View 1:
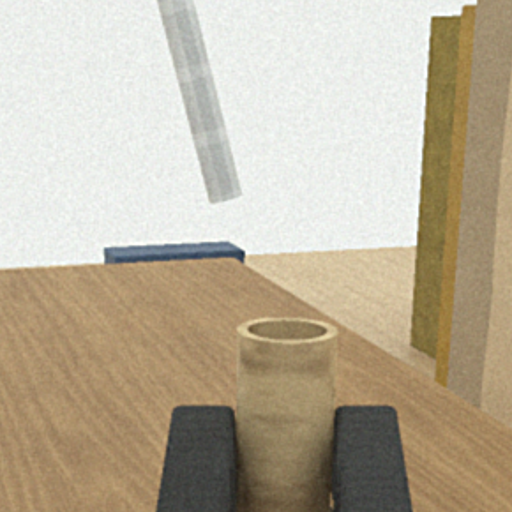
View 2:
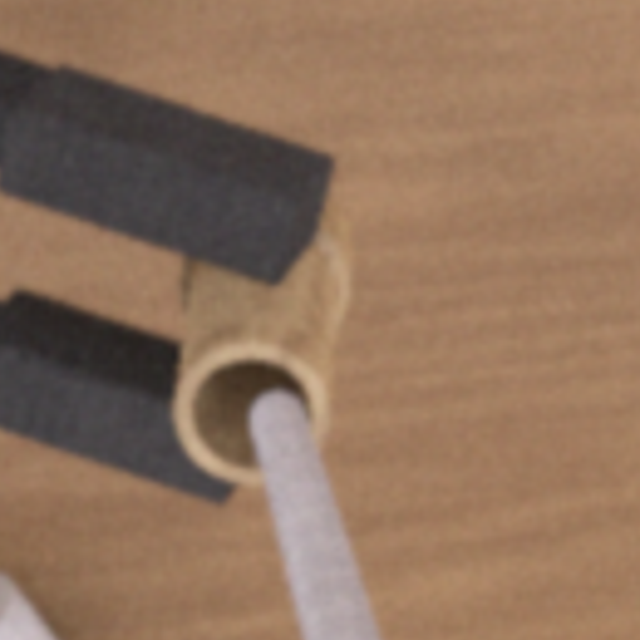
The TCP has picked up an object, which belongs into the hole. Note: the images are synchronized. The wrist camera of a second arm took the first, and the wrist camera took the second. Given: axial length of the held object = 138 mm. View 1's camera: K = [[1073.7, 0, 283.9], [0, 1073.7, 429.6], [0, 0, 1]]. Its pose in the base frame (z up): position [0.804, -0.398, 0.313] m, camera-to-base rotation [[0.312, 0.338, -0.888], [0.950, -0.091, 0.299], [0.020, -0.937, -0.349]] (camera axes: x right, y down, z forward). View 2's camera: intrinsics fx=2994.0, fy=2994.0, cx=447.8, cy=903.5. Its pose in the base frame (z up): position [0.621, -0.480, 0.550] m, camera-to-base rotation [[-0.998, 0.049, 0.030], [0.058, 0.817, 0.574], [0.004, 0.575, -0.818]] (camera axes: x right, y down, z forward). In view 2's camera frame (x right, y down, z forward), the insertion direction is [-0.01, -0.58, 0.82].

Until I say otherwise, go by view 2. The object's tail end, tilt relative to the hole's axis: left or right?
right
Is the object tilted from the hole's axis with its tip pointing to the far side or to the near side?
far side
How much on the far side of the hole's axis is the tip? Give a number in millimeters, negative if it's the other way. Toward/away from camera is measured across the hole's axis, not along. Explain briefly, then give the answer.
View 2: tip at (277, 419), hole at (252, 414)
View 1: tip at (226, 199), hole at (287, 329)
Let g be the gap along the axis, d the offset away from view 2's camera, and s the offset to the right in view 2
s ≈ 2.5 mm
In view 2 it looks 0.2 mm out along the axis: 0.44 g + 0.9 d - 0.01 s = 0.2
In view 1 it looks 19.6 mm out along the axis: 0.97 g + 0.04 d + 0.25 s = 19.6
Solving: g = 20.0 mm, d = -9.5 mm
Final answer: -9.5
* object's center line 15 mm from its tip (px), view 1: (200, 99)
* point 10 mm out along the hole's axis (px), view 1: (288, 267)
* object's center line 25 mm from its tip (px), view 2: (295, 479)
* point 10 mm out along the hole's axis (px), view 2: (248, 458)
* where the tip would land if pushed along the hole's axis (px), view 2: (284, 331)
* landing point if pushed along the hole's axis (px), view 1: (225, 326)
